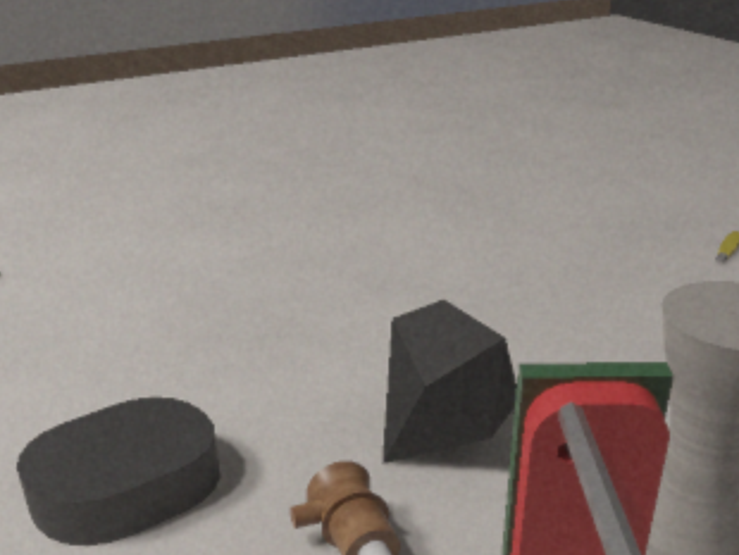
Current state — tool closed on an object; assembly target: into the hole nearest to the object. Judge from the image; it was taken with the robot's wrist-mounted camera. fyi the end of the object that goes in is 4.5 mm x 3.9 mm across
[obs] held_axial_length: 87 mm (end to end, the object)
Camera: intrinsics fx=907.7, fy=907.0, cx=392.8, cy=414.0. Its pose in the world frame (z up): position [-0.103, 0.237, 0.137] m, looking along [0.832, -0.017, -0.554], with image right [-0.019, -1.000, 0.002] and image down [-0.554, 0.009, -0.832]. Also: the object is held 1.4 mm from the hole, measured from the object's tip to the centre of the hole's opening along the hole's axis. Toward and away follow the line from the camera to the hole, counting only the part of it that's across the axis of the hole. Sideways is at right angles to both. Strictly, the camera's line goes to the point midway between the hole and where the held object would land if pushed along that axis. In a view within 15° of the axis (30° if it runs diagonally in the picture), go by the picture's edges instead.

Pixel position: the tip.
[569, 412]
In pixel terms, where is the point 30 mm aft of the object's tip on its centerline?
[608, 515]
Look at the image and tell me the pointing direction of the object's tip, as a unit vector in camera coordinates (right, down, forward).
[-0.02, -0.51, 0.86]
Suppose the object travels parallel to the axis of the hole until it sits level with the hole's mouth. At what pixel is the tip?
[568, 407]
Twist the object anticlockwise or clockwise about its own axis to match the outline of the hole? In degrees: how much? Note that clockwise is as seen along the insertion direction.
Unclear from this view: probably between 10 deg clockwise and 19 deg anticlockwise. I'd look again from closer, or from another side.
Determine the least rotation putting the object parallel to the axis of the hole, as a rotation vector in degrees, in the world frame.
[0, -3, 0]
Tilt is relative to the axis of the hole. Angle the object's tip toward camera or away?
toward
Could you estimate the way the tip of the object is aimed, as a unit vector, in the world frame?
[1.00, 0.00, -0.06]
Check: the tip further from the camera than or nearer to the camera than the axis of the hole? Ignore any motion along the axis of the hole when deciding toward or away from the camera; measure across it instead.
Nearer
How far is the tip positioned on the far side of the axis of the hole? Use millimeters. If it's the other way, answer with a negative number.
-9.6
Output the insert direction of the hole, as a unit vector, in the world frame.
[1.00, 0.00, 0.00]
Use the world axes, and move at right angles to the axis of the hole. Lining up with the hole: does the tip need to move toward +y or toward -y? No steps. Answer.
-y
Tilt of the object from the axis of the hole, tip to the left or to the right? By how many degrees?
Left, 1 deg
